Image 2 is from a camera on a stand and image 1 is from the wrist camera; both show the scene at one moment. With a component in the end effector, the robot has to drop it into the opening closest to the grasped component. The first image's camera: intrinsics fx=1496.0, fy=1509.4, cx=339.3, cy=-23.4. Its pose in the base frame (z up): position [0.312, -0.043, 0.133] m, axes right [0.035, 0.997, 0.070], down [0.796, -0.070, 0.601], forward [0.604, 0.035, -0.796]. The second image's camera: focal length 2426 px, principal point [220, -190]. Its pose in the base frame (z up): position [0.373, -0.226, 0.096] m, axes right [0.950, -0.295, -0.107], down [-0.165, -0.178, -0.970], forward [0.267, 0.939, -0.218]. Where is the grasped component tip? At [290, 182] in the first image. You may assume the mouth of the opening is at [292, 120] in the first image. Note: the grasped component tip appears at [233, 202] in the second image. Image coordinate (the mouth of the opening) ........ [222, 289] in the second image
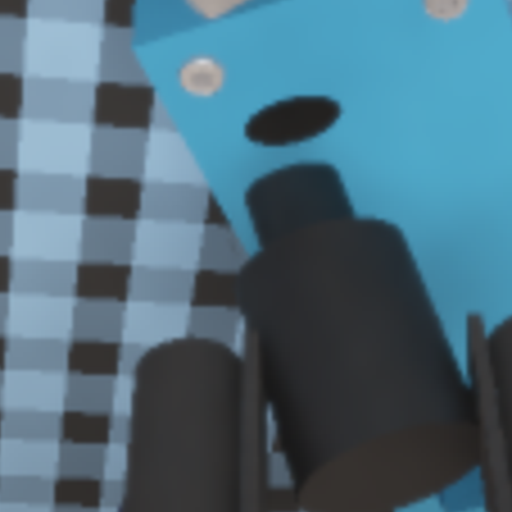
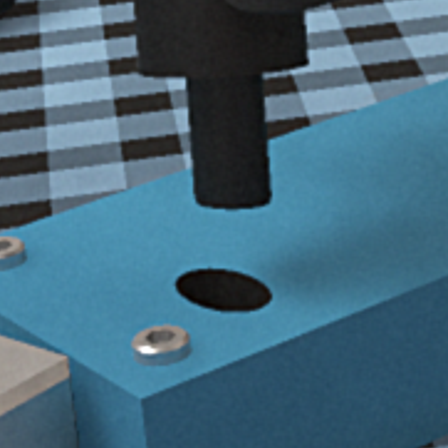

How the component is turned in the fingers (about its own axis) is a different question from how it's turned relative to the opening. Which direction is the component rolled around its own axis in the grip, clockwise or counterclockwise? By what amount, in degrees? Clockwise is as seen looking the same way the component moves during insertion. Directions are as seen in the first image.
Clockwise, 1°
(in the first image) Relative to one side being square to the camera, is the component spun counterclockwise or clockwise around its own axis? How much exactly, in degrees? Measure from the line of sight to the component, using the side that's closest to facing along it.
Clockwise, 9°
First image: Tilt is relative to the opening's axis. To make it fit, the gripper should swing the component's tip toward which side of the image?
Right
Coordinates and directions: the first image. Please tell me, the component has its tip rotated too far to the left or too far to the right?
Too far to the left.
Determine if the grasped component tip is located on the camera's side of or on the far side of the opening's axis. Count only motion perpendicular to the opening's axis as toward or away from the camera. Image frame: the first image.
Far side
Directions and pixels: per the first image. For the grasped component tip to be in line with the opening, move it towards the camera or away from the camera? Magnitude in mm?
Towards, 2 mm
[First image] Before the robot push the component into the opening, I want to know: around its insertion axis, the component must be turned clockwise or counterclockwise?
Counterclockwise
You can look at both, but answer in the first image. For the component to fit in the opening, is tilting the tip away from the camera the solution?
Yes
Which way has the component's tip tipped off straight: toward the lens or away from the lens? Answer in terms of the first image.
Toward the lens, by 6°.
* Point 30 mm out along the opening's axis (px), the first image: [307, 345]
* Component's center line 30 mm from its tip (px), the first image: [381, 433]
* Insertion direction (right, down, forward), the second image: [0.11, 0.97, 0.22]
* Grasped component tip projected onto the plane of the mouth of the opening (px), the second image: [242, 288]
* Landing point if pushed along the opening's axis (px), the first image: [287, 132]
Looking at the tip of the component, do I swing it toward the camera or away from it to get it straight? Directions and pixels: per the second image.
Away
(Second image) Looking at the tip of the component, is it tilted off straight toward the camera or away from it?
Toward
